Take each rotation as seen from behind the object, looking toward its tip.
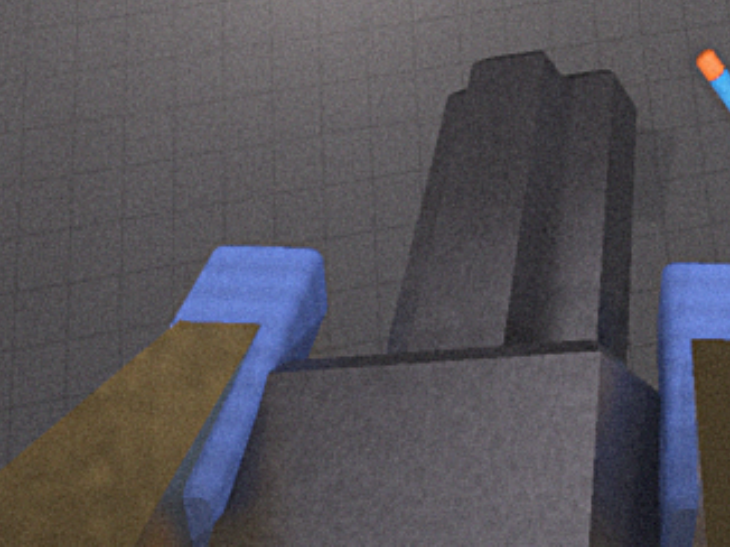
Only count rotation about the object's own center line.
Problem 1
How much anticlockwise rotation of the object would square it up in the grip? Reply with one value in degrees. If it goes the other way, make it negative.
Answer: -20
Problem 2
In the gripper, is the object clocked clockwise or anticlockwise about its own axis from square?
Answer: anticlockwise
